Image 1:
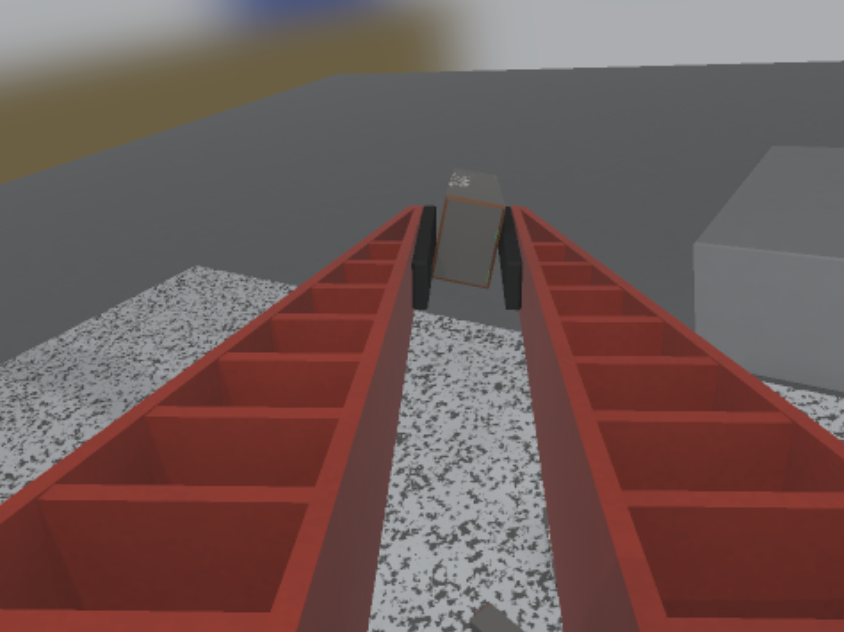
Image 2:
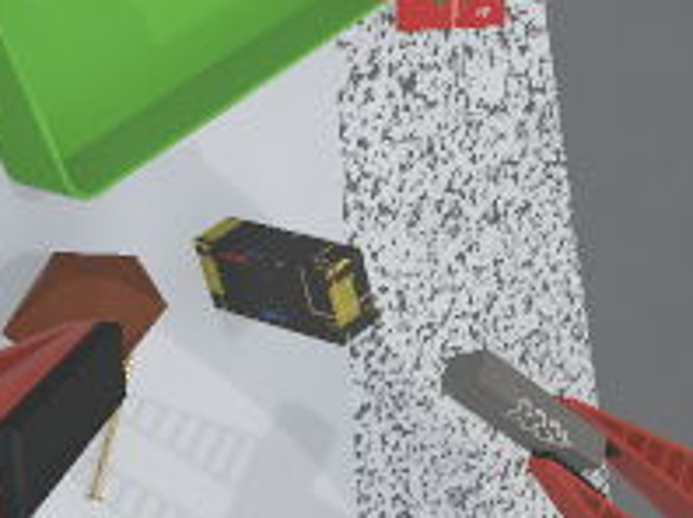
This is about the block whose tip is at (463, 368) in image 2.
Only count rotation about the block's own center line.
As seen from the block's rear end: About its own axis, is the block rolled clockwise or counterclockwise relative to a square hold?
Clockwise
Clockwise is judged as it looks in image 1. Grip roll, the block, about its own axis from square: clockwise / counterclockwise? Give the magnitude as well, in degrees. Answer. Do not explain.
11° clockwise
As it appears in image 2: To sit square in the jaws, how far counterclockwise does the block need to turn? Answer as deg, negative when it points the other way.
-11
